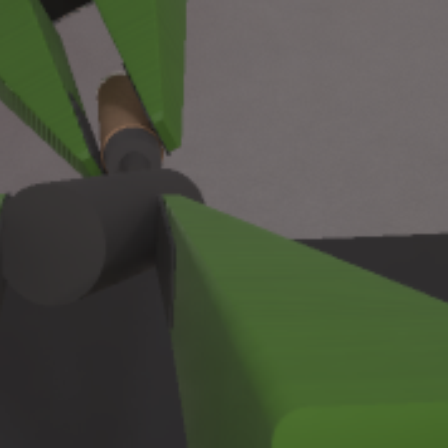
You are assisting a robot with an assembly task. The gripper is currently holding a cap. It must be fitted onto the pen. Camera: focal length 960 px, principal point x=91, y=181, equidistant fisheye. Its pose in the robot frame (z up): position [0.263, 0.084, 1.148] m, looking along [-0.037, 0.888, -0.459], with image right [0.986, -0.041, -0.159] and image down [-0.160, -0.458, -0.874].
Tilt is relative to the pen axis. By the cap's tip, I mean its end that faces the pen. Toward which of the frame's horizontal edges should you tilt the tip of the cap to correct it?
Toward the top edge

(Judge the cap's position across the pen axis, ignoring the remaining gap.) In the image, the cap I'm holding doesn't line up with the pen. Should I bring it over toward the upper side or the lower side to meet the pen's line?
upper

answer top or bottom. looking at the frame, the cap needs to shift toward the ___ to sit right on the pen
top

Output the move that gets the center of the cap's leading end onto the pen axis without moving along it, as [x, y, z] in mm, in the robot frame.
[-3.6, 0.4, 1.7]

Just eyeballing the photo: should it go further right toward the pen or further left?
It should go further left.

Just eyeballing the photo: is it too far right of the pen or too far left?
It's too far right.

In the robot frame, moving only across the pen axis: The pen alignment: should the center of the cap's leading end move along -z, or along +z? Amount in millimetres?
2 mm +z

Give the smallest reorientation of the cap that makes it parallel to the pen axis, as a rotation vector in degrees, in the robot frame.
[14, 5, 21]

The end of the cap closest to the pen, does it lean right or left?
It leans right.

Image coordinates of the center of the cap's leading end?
x=162, y=214

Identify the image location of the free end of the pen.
x=136, y=173

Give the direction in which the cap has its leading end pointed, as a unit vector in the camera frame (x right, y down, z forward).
[0.39, -0.05, 0.92]

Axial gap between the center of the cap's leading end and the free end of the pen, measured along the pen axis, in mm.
Unclear when looking along the axis: roughly 16 to 39 mm. A side view would settle it.

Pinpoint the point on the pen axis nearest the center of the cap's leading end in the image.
x=143, y=208

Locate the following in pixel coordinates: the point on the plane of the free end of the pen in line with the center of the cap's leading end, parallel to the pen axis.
x=152, y=178
